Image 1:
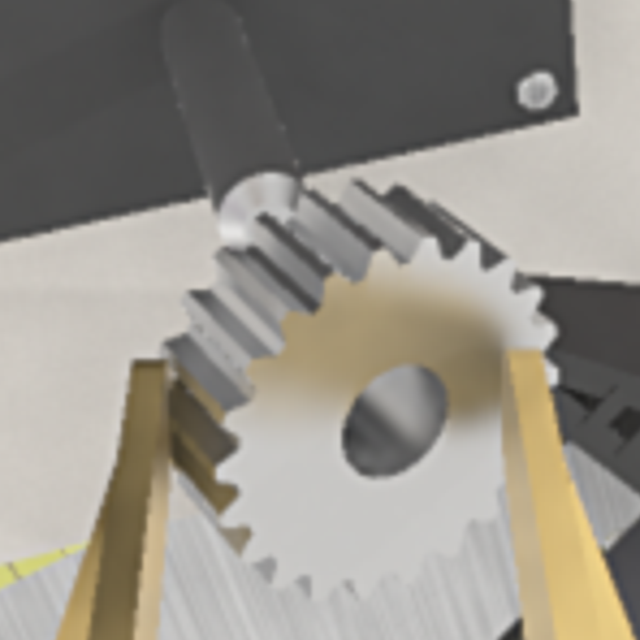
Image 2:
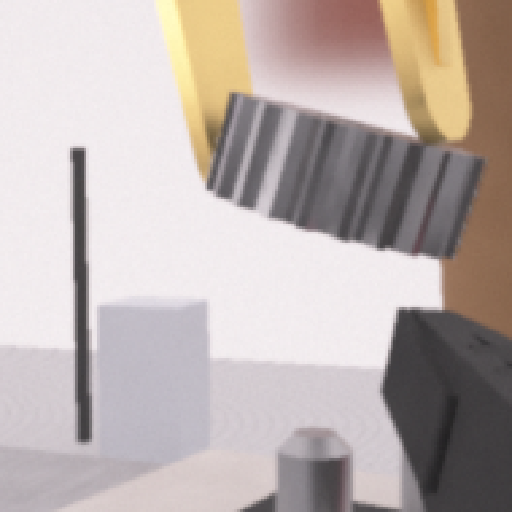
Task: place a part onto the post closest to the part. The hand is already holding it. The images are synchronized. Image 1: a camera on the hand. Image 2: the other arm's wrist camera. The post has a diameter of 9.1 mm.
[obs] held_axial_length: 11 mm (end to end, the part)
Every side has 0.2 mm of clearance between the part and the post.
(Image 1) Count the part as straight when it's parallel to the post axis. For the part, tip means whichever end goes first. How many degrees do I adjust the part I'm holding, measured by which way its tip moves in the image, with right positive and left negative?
17°

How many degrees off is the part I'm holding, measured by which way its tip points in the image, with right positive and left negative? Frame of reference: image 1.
-17°

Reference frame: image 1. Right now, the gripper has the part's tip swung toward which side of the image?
Left

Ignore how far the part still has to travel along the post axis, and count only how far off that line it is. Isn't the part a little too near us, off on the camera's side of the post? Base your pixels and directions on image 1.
Yes

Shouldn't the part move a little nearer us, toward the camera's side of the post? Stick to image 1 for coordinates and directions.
No
